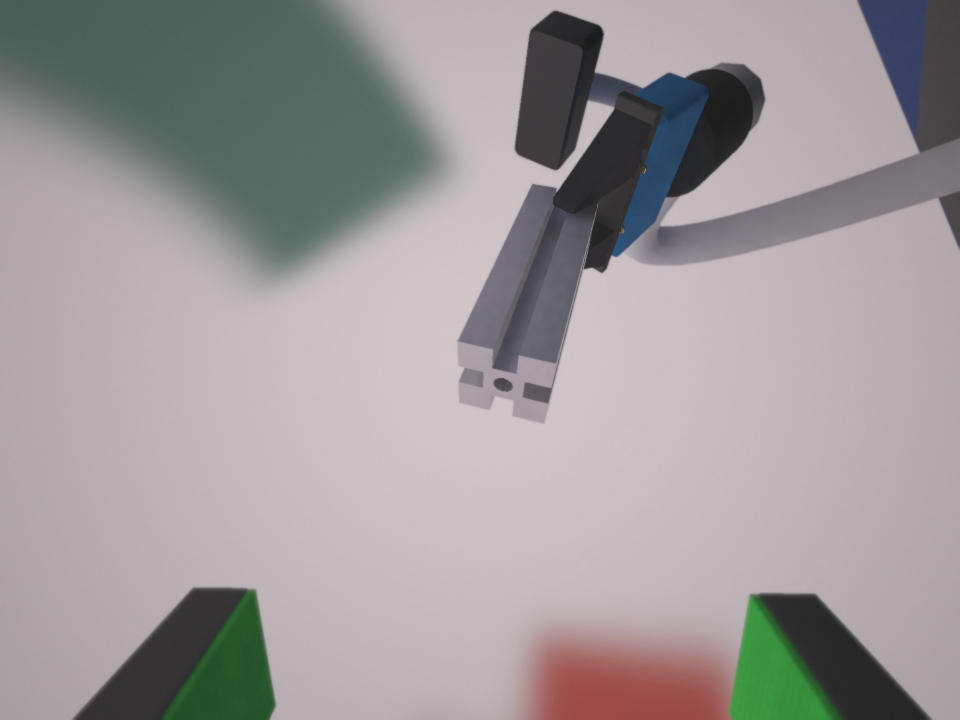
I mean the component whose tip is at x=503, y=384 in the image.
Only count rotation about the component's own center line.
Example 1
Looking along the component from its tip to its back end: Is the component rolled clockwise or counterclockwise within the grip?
Counterclockwise
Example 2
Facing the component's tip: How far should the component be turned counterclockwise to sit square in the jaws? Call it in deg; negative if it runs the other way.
-3.9
